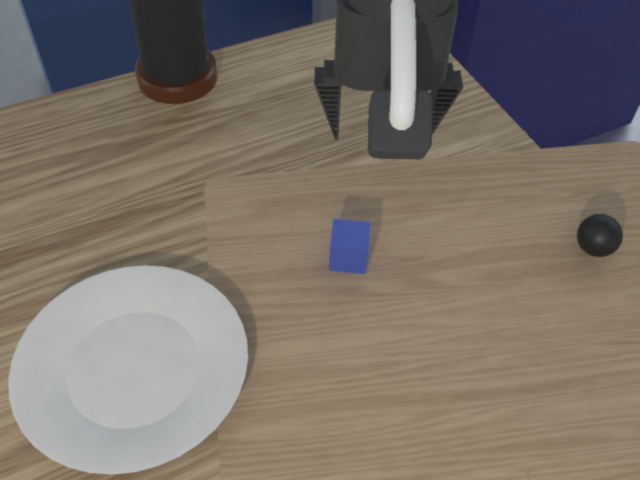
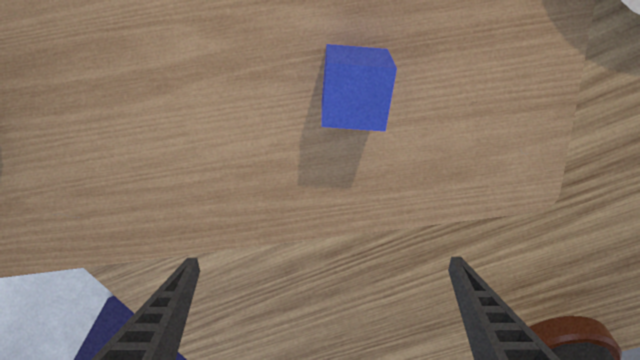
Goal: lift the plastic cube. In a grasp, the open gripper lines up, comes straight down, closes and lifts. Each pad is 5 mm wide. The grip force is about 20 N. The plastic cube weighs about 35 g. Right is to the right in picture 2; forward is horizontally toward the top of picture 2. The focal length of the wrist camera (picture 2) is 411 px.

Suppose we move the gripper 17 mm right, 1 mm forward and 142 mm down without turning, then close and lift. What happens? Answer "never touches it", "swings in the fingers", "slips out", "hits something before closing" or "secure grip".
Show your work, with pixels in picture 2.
Open fingertips: (294, 77) and (413, 76)
Their height above the table: 9 mm
Way in: clear.
The fingers overlap it by 25 mm from their tips.
Width at the pads: 34 mm
Once gripped, the pads press on it about 5° from head-on.
Weight: about 35 g
Center of mass: (355, 86), 3 mm horizontally from the middle of where it's gripped
The pads can hold that.
Answer: secure grip
